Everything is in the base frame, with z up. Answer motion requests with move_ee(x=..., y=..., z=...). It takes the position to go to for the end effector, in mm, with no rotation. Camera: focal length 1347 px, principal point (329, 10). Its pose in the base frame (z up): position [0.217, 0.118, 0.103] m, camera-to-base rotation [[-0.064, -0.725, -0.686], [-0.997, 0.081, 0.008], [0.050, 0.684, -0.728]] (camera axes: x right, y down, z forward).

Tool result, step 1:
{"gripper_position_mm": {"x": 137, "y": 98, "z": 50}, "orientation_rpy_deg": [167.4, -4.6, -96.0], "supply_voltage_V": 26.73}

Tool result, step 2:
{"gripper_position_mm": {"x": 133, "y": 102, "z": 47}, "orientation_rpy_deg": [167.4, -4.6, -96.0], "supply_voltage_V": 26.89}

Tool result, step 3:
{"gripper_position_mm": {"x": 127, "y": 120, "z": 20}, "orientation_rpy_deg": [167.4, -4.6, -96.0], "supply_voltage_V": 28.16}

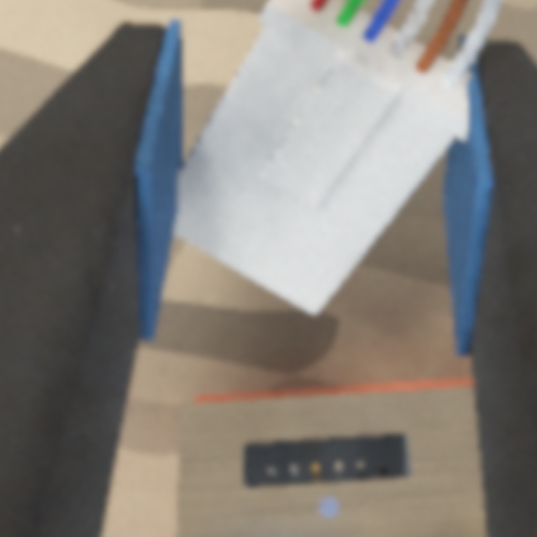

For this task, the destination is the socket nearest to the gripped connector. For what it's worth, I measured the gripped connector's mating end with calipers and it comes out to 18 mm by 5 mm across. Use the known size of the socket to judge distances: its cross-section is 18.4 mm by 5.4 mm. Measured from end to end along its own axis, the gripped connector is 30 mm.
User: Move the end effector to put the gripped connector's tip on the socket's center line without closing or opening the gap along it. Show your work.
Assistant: Now at {"x": 127, "y": 120, "z": 20}
Move by {"x": 0, "y": -7, "z": 4}
x: 127 + 0 = 127
y: 120 - 7 = 113
z: 20 + 4 = 24
Final answer: move_ee(x=127, y=113, z=24)
